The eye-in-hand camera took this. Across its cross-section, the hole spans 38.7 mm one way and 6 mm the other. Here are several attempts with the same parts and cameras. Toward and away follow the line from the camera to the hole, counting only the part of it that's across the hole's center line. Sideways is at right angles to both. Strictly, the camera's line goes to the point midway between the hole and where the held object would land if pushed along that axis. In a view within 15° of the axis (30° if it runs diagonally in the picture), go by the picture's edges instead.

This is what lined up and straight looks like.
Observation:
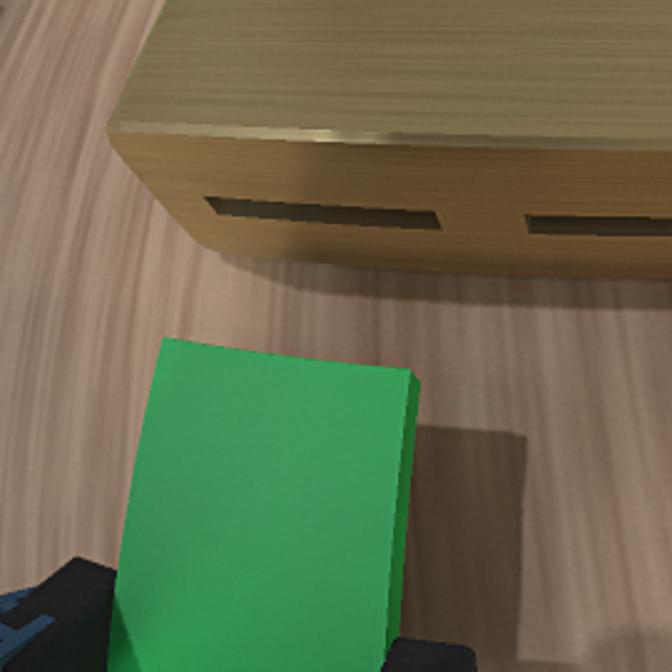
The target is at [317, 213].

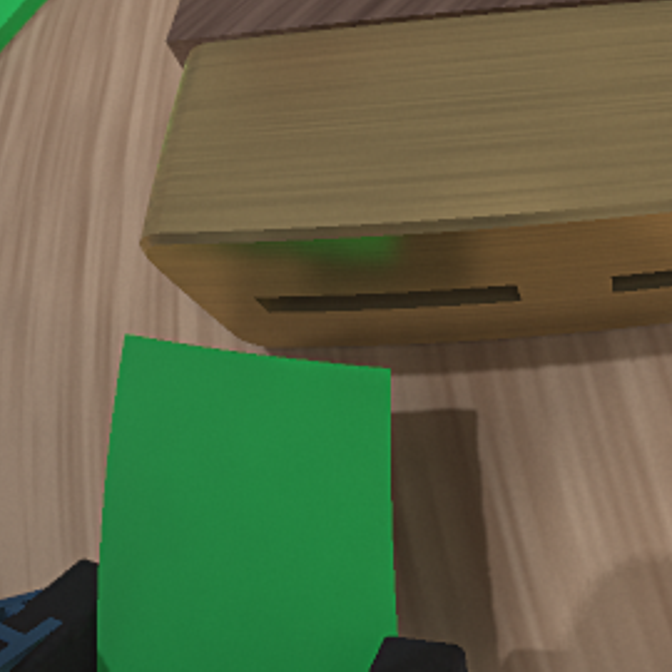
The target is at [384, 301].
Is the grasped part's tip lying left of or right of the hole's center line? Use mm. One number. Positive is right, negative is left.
-17.8

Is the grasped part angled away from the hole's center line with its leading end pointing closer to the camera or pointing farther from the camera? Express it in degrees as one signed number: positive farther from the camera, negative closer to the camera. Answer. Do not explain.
1

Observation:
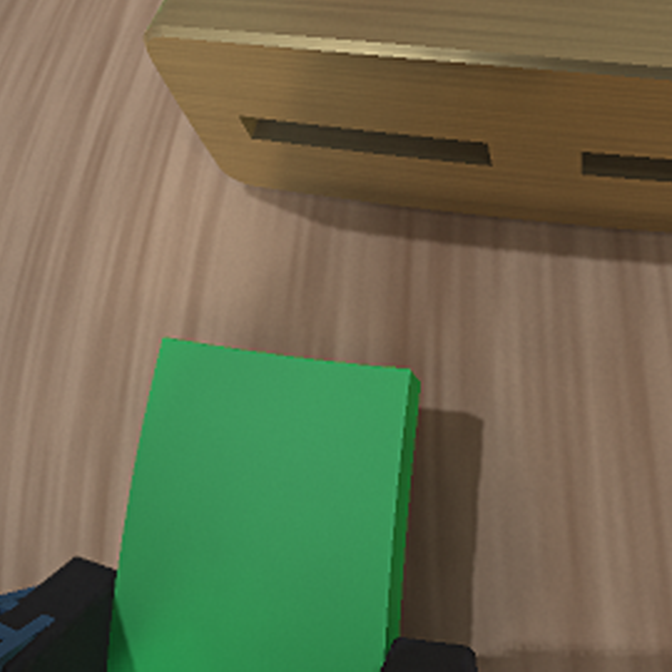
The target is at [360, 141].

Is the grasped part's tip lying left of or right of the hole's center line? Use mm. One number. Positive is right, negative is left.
-1.9

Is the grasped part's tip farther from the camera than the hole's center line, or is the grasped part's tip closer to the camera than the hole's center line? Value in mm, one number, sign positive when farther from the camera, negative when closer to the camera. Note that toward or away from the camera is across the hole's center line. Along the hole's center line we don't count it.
10.8
